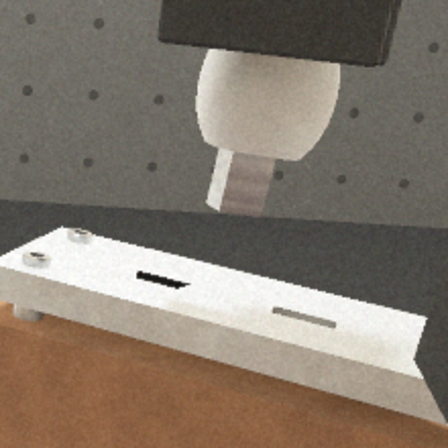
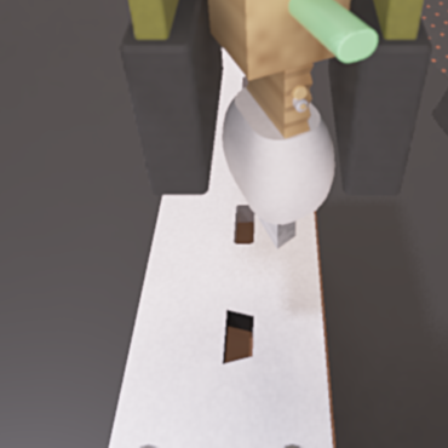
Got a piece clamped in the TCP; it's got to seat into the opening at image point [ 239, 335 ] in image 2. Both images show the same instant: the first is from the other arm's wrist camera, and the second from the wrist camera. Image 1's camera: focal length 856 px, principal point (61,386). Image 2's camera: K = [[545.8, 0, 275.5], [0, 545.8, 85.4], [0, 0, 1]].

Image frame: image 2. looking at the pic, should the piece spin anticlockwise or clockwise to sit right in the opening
clockwise
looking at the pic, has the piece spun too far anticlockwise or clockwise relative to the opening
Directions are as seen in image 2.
anticlockwise
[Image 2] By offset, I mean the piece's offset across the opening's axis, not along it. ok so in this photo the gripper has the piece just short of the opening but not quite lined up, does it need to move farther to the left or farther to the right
farther to the left
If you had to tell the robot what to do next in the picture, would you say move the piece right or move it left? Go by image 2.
I'd say move it left.
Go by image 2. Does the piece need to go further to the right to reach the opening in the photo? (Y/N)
N
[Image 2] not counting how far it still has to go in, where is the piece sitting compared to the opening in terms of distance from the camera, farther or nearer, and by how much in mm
farther, 9.6 mm
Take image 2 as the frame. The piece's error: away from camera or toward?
Away from the camera.
